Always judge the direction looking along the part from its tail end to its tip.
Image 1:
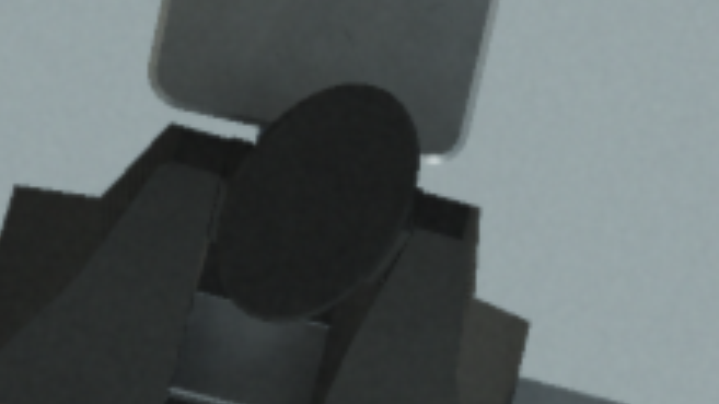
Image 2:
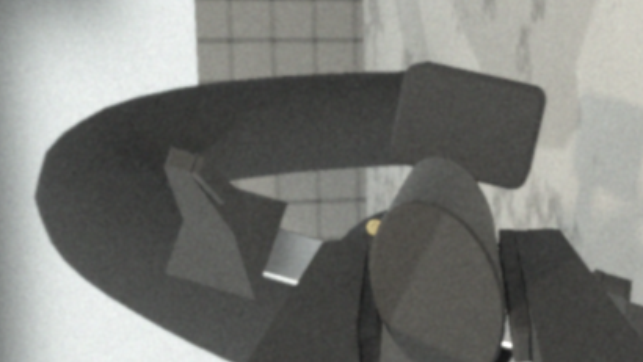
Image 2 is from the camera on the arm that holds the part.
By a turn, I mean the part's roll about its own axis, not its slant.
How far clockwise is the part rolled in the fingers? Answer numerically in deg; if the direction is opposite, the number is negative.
-18
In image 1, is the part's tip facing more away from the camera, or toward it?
Toward
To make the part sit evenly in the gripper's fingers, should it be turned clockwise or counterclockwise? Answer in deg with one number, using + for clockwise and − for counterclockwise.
18
